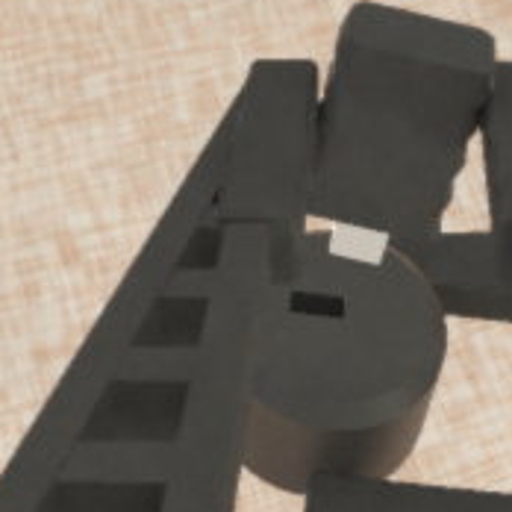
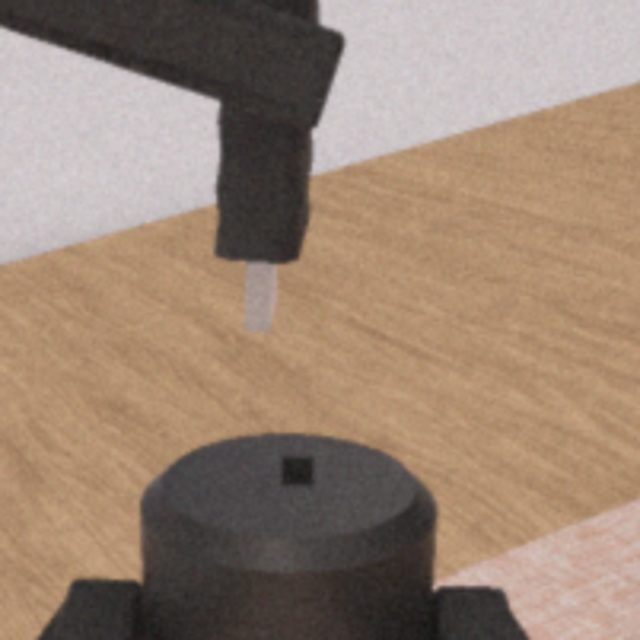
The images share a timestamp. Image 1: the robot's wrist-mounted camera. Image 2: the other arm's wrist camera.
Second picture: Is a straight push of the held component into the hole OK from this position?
No. Tilt the held component's rear end 3° away from the camera, pivoting on its tip. Turn it 5° counterclockwise, as seen from its rear end. Move the held component 3 mm right and 2 mm away from the camera. Then guide it straight in.

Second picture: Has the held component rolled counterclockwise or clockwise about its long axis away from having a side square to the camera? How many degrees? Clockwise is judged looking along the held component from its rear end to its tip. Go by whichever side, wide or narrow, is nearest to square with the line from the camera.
clockwise, 5°
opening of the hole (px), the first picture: (317, 304)
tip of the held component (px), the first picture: (354, 251)
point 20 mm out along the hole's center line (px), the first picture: (341, 188)
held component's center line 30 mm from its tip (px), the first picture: (421, 40)
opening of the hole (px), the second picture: (297, 470)
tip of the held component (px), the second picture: (260, 319)
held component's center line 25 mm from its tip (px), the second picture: (273, 12)
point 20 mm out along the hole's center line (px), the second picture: (302, 250)
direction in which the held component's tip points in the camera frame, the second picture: [-0.04, 0.91, 0.41]
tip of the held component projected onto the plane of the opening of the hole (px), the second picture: (258, 481)
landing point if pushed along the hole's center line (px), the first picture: (335, 333)
